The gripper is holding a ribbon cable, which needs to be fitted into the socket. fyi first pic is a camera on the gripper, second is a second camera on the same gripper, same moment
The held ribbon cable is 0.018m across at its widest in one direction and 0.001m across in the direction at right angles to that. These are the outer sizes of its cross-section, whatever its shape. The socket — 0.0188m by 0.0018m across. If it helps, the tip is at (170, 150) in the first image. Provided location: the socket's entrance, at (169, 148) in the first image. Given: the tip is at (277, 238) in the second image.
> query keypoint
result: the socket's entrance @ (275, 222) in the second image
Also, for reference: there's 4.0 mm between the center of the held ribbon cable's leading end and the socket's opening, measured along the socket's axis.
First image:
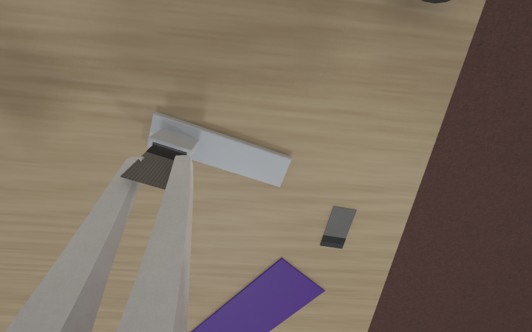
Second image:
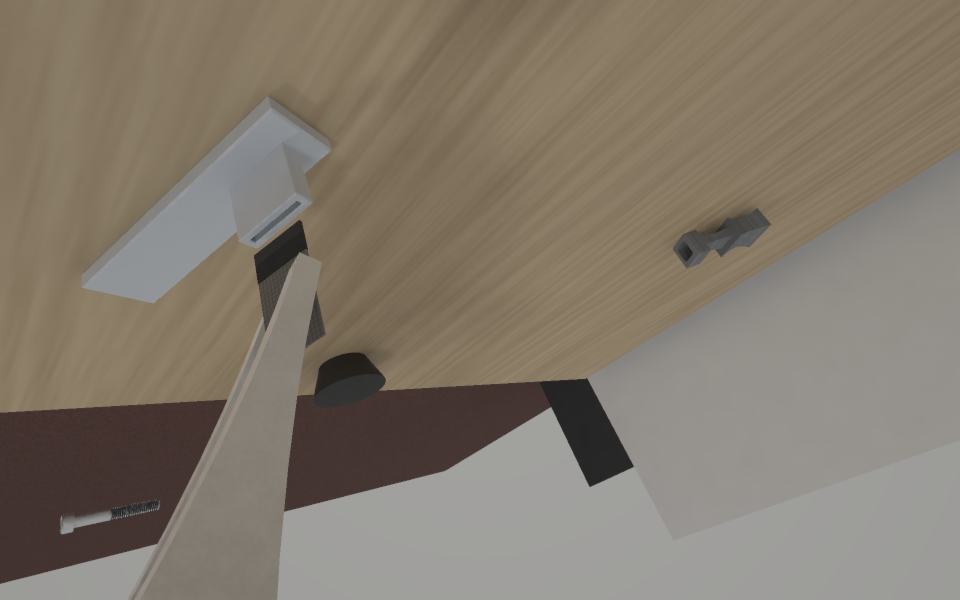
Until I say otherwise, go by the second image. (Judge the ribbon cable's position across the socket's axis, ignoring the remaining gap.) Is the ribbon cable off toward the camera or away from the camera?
away from the camera
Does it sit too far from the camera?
Yes.
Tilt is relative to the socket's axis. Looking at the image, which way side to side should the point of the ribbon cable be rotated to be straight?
Left
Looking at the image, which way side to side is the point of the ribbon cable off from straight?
Right
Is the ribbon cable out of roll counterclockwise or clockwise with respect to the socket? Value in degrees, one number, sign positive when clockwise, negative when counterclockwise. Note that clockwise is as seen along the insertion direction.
0.6
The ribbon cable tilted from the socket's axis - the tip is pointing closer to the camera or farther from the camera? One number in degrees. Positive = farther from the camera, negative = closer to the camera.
1.3
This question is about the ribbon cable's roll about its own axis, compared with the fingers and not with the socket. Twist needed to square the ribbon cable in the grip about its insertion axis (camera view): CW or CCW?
CCW
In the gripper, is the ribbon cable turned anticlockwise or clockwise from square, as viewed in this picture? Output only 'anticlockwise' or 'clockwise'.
clockwise
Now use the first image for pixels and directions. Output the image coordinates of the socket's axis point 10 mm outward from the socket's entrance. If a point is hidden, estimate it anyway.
(163, 154)
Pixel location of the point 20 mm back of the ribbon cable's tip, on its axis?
(157, 166)
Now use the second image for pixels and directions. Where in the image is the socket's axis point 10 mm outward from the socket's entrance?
(282, 250)
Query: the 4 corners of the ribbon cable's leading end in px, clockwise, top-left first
(253, 255), (299, 219), (301, 221), (256, 256)
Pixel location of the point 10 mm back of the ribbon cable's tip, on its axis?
(282, 267)
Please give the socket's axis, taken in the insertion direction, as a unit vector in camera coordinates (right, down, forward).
[-0.37, -0.82, 0.43]
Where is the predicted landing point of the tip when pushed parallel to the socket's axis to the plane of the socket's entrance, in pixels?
(274, 227)
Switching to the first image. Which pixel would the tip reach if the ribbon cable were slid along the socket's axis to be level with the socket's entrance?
(172, 148)
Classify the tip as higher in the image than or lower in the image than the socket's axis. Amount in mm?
0.4 mm higher
